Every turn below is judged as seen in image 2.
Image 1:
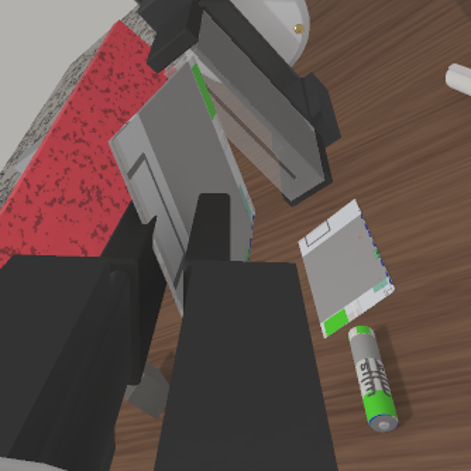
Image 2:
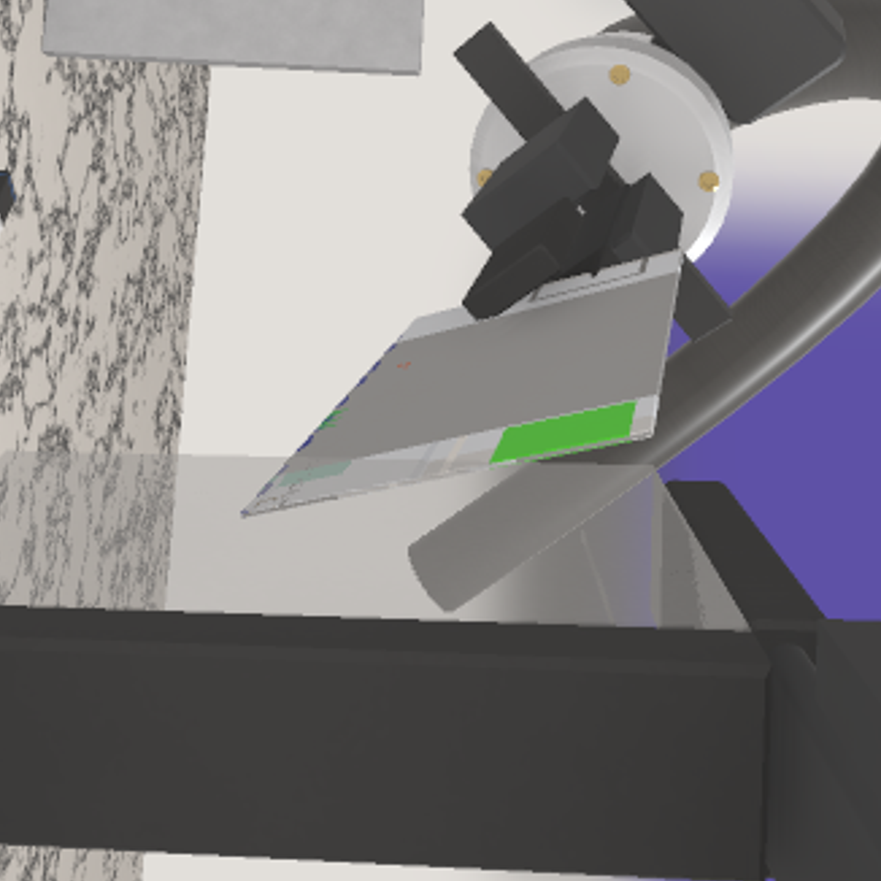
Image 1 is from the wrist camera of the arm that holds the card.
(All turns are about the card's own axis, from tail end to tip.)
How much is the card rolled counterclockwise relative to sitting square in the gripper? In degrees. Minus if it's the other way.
-21
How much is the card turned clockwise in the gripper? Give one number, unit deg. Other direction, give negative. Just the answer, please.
+21
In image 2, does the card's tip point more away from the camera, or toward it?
Toward
